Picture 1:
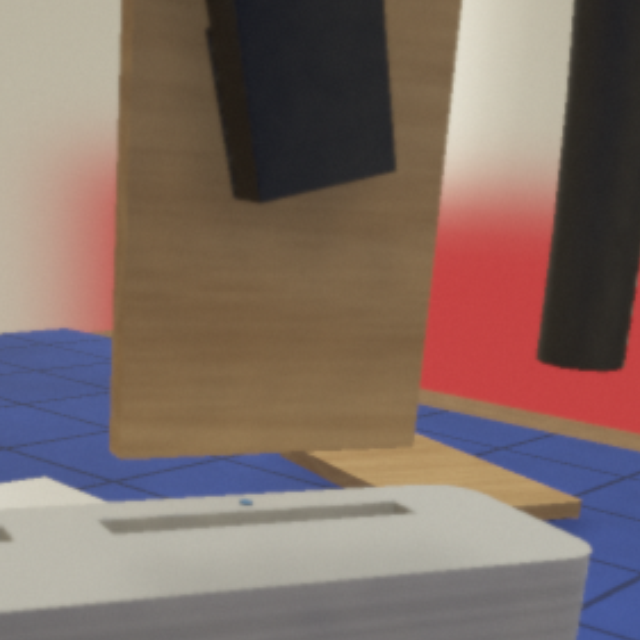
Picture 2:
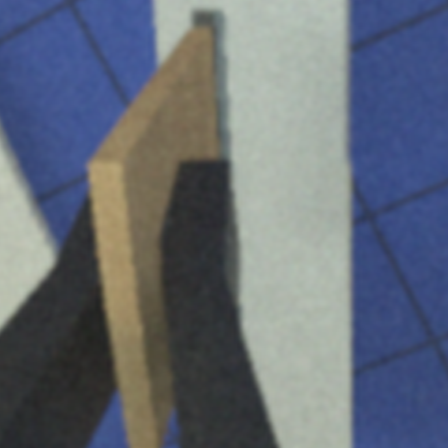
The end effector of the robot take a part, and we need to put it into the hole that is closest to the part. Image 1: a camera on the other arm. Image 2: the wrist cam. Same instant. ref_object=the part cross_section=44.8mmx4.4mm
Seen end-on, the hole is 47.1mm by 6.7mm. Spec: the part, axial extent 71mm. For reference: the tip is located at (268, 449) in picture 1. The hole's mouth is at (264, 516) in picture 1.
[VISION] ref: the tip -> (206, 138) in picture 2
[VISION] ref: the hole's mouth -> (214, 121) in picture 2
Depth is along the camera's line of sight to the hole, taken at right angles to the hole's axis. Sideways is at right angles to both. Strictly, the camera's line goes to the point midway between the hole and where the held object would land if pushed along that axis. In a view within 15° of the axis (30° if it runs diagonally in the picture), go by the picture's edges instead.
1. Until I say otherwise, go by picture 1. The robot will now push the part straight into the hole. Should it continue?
Yes. It's lined up and straight, so slide it straight in.
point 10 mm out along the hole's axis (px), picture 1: (269, 447)
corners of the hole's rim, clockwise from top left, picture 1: (97, 519), (394, 500), (418, 513), (113, 534)
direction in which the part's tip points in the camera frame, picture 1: [-0.08, 0.94, 0.34]
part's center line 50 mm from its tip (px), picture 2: (155, 250)
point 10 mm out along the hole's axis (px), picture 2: (206, 137)
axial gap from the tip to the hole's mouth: 9.6 mm
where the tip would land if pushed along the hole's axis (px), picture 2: (214, 122)
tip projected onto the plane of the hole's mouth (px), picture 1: (263, 516)
